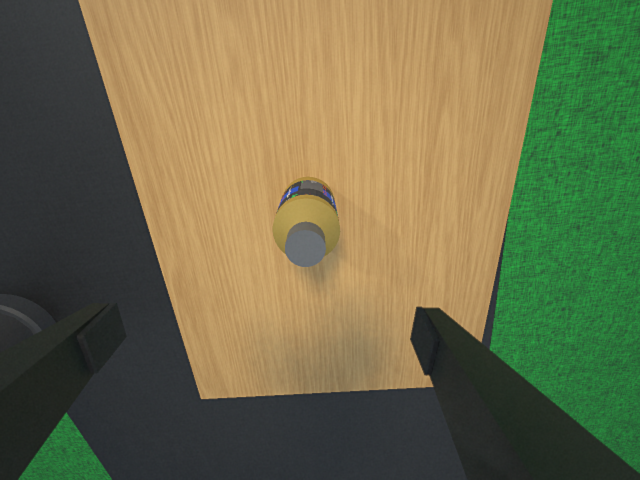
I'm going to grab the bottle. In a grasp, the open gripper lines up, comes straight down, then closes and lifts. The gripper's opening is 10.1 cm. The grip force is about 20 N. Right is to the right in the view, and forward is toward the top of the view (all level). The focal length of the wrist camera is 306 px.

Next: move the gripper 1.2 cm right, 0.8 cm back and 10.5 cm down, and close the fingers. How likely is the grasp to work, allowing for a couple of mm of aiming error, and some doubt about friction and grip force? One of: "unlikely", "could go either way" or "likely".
could go either way

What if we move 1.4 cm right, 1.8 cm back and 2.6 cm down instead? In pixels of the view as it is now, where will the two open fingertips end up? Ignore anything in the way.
[198, 314] and [421, 317]

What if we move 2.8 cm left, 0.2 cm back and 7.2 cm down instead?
[146, 241] and [326, 244]
